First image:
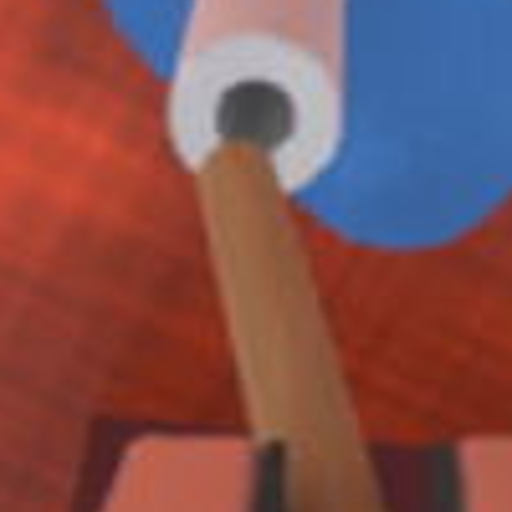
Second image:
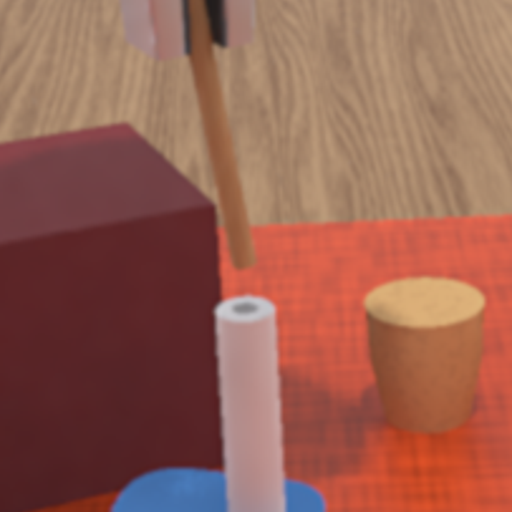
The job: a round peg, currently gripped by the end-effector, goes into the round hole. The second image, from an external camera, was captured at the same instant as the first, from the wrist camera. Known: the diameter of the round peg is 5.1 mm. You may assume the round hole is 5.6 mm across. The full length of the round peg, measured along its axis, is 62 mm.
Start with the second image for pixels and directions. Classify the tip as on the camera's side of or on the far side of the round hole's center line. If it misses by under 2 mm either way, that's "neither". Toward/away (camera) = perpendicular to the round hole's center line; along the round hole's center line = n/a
neither

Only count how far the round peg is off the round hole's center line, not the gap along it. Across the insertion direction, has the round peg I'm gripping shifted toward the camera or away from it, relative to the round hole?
It has shifted away from the camera.

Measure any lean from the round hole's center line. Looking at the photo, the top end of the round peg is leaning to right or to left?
left

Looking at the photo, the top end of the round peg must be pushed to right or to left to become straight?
right

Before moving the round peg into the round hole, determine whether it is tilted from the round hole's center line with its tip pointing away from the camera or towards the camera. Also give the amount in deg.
away, 3°

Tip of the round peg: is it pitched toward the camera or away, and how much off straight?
Away, 3°
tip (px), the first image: (237,177)
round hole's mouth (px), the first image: (255,118)
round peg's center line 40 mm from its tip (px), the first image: (316,471)
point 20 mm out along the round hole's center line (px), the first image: (240,228)
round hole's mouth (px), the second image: (245,307)
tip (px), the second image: (244,263)
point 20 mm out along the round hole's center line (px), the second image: (239,214)
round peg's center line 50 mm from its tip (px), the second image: (196,30)
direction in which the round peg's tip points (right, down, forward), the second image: [0.17, 0.93, 0.33]
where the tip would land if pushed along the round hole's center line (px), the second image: (246,305)
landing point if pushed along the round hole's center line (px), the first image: (243,130)

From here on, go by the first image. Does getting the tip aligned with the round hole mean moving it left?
no
